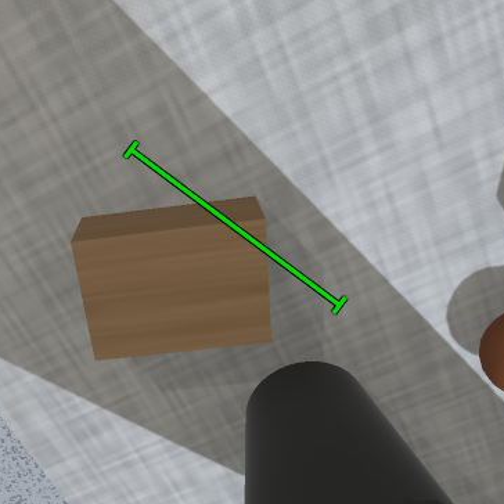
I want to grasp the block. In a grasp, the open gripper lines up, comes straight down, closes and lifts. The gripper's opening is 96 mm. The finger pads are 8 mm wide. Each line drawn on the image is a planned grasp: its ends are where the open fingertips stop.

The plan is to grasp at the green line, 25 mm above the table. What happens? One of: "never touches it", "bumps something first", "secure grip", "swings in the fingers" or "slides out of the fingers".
slides out of the fingers
